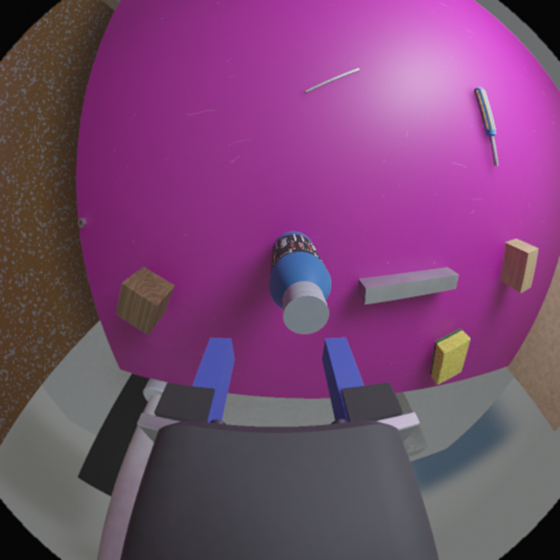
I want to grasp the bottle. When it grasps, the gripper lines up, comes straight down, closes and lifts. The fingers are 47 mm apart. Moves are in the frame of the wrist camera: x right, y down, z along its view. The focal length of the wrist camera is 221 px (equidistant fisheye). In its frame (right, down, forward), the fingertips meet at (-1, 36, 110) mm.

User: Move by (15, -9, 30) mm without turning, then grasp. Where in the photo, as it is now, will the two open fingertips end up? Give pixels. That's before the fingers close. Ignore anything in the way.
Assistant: (265, 321) and (337, 319)

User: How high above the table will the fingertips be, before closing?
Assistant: 126 mm

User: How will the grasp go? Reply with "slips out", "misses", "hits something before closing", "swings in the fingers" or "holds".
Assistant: holds

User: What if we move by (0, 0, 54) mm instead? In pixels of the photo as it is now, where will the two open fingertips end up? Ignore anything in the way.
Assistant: (247, 327) and (309, 327)

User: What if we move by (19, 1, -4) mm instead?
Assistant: (269, 354) and (359, 350)

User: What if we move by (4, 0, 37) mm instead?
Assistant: (249, 332) and (318, 331)

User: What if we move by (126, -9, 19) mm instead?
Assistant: (426, 318) and (467, 313)

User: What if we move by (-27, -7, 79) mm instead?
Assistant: (222, 312) and (275, 313)

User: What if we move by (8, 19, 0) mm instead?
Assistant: (249, 382) and (335, 380)

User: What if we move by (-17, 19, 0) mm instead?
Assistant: (204, 378) and (289, 382)

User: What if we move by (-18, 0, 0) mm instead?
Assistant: (200, 346) and (287, 349)
